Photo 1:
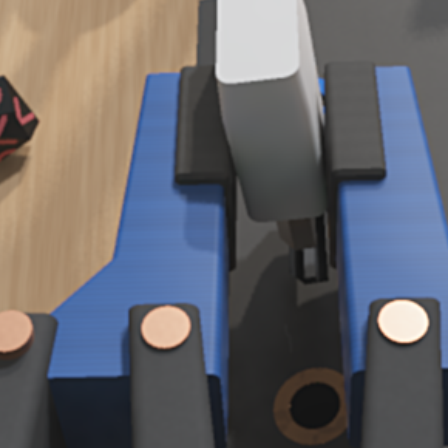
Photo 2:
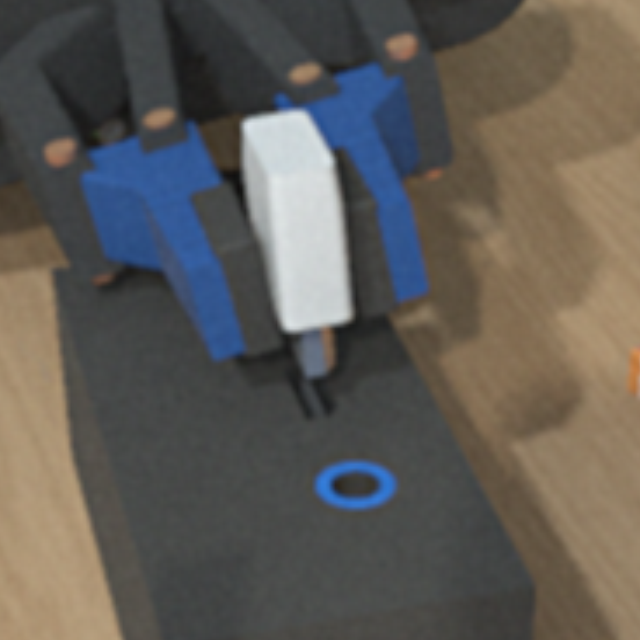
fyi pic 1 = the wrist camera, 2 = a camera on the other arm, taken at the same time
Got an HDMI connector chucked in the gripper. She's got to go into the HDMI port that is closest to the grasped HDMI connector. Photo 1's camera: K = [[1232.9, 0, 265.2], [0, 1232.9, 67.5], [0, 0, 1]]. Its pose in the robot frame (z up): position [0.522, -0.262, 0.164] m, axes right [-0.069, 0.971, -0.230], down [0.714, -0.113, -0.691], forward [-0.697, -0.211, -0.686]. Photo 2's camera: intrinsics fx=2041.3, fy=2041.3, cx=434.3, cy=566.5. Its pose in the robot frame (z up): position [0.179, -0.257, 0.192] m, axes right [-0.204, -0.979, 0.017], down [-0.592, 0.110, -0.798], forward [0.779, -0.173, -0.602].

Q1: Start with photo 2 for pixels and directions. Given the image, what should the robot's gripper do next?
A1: Tilt the HDMI connector's back end 4° right, pivoting on its leading end. Then slide it straight in.
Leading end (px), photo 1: [296, 206]
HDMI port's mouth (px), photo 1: [307, 238]
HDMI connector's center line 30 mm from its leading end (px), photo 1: [260, 37]
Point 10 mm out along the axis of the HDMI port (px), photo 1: [290, 191]
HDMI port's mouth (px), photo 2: [311, 390]
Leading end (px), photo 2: [310, 350]
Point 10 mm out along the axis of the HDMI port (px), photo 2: [310, 330]
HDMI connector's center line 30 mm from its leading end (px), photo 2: [289, 157]
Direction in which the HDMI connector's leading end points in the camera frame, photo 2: [0.06, 0.78, 0.62]
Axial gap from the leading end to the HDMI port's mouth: 6.7 mm
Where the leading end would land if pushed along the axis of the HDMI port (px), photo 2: [311, 390]
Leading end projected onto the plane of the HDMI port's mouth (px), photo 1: [307, 238]
